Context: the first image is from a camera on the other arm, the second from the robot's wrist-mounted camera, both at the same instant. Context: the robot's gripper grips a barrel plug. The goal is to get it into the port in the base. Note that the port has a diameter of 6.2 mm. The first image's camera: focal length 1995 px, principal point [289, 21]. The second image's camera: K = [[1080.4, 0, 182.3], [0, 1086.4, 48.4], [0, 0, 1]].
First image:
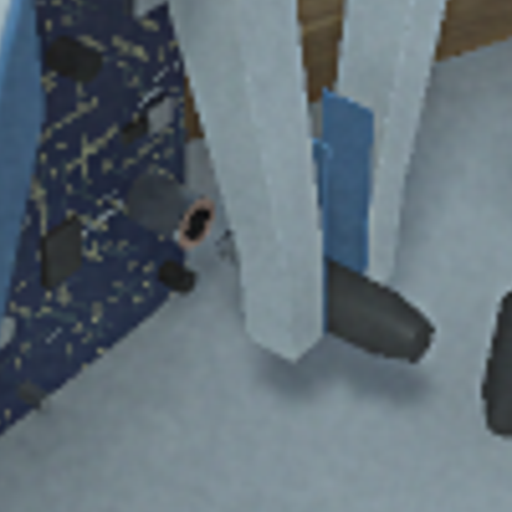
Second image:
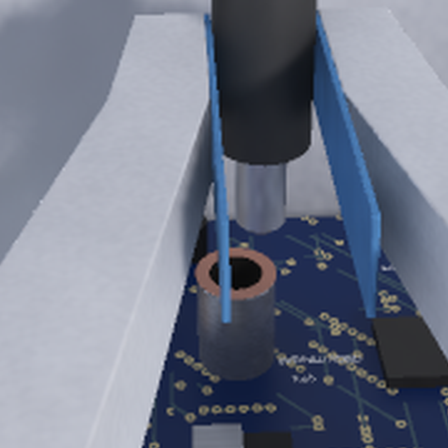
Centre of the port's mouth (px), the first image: [197, 223]
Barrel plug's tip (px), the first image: [225, 241]
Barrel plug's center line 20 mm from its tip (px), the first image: [321, 291]
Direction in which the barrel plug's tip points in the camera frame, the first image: [-0.78, -0.33, 0.53]
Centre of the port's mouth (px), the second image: [235, 272]
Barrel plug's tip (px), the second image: [260, 223]
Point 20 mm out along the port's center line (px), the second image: [234, 122]
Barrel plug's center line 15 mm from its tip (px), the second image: [262, 105]
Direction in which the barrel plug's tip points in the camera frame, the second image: [0.02, 0.89, 0.46]
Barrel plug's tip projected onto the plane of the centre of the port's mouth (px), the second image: [260, 283]
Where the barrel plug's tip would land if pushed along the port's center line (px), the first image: [186, 222]

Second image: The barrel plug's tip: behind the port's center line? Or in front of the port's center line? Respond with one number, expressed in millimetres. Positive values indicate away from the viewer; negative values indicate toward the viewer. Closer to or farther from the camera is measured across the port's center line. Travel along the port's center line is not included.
-1.8

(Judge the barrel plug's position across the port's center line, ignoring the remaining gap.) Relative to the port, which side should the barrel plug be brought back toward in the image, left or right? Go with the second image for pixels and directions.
Left

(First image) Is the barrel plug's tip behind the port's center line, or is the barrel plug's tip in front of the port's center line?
In front

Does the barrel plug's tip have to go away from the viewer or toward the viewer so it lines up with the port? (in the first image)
Away
